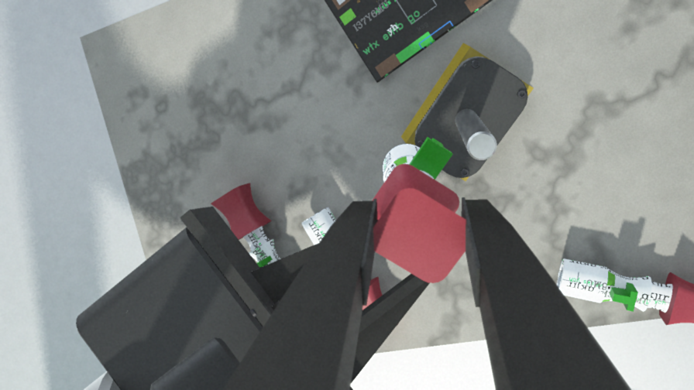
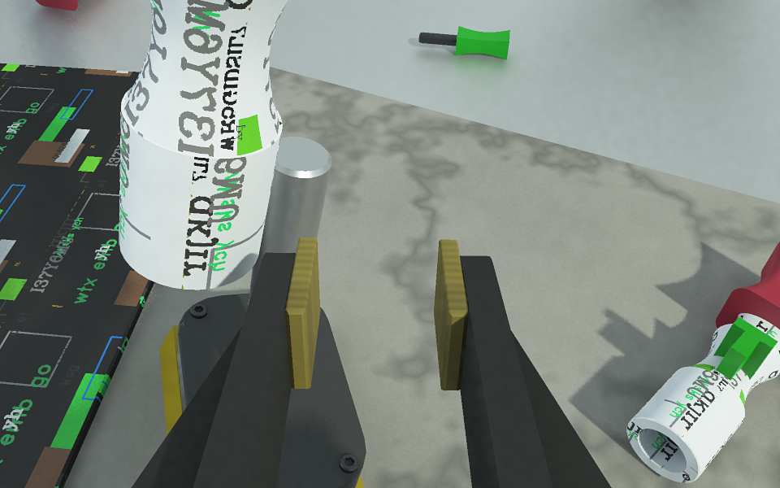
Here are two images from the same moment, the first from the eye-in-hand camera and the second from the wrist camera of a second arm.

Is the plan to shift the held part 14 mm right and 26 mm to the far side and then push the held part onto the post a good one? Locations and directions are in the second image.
Not yet. Swing the held part's back end 3 deg left and 3 deg to the near side, pivoting on its leading end. Then make that move, and guide it straight on.
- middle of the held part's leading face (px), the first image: x=406, y=166
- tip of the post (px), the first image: x=482, y=146
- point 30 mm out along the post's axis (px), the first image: x=492, y=164
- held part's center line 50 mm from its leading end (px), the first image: x=414, y=205
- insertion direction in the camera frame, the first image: [0.12, -0.28, 0.95]
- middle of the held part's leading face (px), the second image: x=191, y=243
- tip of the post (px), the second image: x=299, y=153
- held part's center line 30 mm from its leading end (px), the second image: x=212, y=34
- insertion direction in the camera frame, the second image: [-0.21, 0.72, 0.66]
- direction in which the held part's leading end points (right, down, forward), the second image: [-0.26, 0.74, 0.62]
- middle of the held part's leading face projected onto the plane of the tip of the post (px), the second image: x=190, y=252
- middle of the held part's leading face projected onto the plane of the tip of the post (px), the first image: x=406, y=165
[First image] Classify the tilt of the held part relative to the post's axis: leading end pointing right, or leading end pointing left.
left
